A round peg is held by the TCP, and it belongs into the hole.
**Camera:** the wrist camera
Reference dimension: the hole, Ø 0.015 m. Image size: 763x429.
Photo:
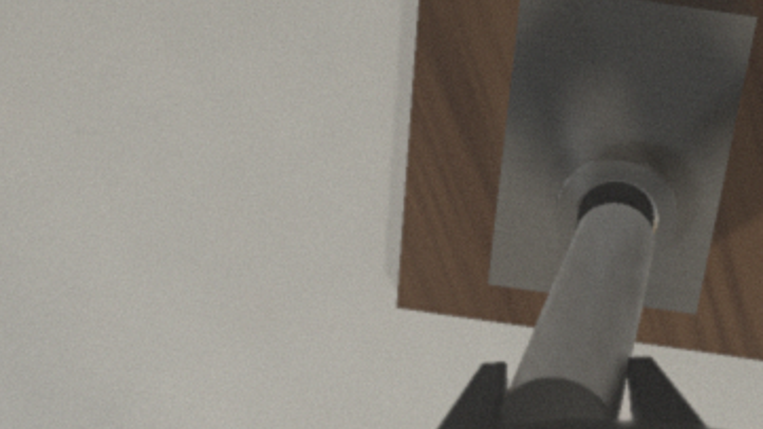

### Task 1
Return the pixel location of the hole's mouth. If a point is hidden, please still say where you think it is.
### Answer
(615,218)

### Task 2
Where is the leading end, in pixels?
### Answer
(615,240)

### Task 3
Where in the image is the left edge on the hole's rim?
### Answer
(577,217)

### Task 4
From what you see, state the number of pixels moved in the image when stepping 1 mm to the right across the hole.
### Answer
5.2

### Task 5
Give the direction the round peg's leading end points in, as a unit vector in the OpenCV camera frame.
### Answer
[0.14, -0.34, 0.93]

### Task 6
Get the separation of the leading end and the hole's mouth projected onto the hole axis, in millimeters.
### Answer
10.6

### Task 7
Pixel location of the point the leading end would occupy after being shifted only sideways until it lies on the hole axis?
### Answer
(615,240)

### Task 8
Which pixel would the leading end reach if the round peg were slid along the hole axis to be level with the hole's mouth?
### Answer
(615,218)

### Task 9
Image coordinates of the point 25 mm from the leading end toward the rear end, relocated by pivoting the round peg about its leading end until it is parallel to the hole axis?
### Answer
(612,303)

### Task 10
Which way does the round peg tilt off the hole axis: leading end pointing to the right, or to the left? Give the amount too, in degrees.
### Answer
5.8° right

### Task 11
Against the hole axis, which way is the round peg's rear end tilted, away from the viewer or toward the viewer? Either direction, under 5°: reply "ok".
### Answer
ok

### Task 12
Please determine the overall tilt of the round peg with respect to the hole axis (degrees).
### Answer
6.0
